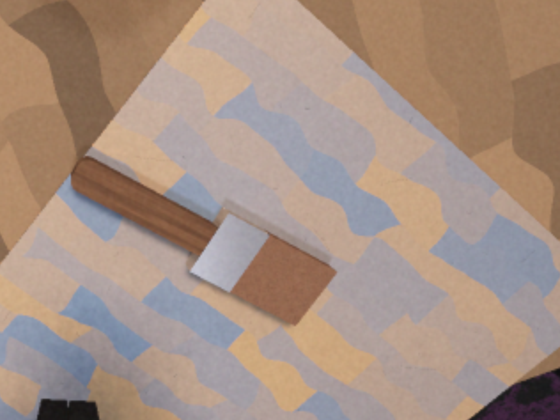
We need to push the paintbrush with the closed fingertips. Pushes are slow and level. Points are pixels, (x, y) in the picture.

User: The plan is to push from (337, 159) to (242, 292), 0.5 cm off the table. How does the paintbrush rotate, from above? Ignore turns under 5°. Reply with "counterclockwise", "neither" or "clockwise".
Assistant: clockwise

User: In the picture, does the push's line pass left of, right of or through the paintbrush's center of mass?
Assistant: Right of it

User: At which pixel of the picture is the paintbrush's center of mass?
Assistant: (213, 243)

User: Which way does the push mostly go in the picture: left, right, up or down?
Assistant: down
